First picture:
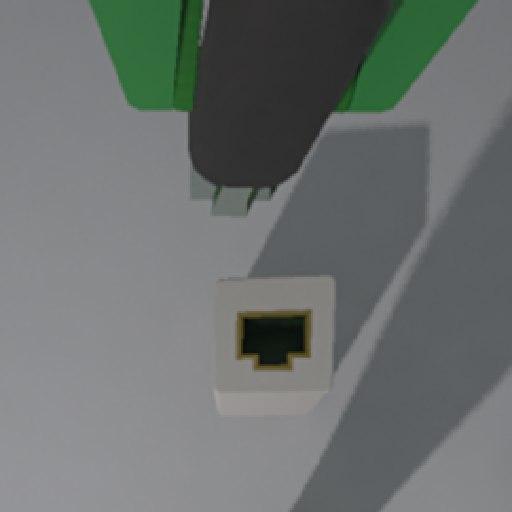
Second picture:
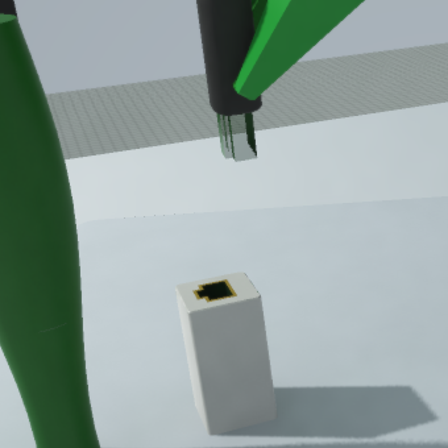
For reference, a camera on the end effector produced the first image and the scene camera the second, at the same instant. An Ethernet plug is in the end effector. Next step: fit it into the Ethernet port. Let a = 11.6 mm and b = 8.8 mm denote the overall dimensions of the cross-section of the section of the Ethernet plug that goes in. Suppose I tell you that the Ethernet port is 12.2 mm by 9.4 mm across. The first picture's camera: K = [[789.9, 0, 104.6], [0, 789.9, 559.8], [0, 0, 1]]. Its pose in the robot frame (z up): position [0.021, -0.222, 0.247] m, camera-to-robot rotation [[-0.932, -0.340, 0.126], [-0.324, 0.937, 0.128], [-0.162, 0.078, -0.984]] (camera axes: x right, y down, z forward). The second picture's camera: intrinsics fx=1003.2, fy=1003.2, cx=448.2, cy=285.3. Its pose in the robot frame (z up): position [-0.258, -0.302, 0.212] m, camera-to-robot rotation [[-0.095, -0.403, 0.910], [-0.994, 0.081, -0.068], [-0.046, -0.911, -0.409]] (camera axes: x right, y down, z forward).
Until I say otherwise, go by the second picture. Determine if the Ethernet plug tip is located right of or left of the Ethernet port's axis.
Right
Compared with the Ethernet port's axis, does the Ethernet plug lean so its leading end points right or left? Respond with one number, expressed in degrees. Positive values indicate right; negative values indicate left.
-1
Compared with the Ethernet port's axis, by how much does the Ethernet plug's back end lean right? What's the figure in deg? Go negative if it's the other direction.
1
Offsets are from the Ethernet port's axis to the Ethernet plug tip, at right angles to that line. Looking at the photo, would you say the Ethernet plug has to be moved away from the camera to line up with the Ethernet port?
No
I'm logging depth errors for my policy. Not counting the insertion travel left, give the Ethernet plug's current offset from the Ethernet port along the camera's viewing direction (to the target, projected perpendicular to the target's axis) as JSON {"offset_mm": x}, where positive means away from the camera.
{"offset_mm": 10.8}
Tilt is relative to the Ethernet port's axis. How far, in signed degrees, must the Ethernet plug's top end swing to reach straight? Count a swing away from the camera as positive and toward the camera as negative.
+8°
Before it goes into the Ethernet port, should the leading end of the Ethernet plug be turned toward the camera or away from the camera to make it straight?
toward
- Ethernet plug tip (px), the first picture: [230, 177]
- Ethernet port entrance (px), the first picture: [273, 334]
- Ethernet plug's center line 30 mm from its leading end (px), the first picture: [270, 67]
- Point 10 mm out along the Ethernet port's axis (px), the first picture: [276, 323]
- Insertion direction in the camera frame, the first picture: [0.16, -0.08, 0.98]
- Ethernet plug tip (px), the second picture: [241, 152]
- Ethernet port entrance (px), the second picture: [217, 290]
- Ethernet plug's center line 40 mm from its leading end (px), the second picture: [226, 21]
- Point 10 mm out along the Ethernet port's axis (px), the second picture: [212, 260]
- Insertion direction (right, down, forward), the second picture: [0.05, 0.91, 0.41]
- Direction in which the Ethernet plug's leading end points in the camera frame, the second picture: [0.00, 0.85, 0.53]
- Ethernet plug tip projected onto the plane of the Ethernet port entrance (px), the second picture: [257, 271]
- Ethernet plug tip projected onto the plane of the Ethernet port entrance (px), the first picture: [231, 258]
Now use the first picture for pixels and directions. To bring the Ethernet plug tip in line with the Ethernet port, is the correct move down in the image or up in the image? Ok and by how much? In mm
Down, 14.7 mm
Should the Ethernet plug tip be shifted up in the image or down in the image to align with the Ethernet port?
Down
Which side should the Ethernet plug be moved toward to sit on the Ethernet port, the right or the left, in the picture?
right
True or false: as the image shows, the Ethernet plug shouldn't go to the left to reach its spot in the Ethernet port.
True
